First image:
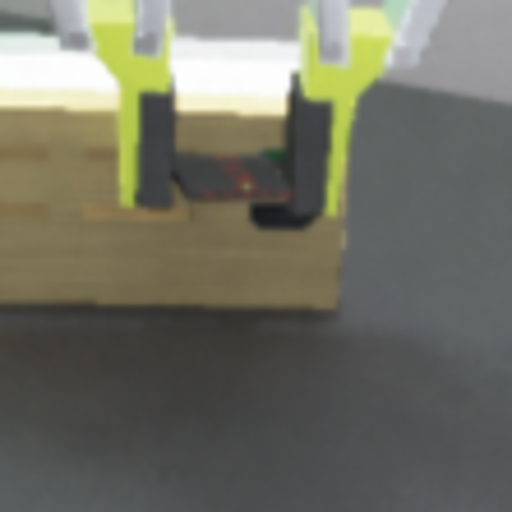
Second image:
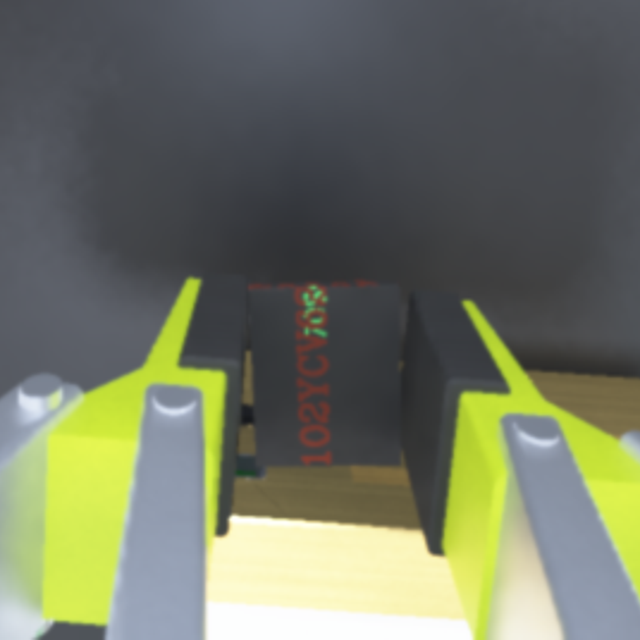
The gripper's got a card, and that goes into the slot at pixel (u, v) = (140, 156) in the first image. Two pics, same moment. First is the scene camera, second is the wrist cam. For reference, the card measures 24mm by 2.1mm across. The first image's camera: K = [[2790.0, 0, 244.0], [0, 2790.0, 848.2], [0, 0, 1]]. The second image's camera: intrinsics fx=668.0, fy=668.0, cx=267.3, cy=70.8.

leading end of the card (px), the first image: (214, 158)
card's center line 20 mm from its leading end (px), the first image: (229, 181)
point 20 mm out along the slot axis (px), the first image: (143, 183)
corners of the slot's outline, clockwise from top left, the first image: (84, 147), (195, 150), (194, 166), (84, 163)
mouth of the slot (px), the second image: (427, 479)
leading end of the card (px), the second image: (327, 462)
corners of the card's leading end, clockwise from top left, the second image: (256, 458), (398, 456), (401, 466), (256, 468)
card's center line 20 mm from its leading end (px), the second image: (325, 353)
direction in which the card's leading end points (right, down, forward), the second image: [0.04, 0.99, 0.17]
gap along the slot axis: 2 mm
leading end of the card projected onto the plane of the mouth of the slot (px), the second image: (326, 475)
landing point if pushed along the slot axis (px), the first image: (213, 154)
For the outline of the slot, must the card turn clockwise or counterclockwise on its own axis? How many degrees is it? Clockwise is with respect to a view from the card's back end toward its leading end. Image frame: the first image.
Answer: counterclockwise, 1°
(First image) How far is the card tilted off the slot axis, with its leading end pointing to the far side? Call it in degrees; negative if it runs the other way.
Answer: 1
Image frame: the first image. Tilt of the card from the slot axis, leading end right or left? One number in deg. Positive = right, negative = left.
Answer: -7
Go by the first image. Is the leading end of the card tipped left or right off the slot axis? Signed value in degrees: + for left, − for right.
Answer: 7
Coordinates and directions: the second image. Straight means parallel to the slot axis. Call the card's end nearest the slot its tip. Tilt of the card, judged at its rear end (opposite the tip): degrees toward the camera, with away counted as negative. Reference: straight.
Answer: 4°
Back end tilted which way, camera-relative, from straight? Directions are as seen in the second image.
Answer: Toward the camera.
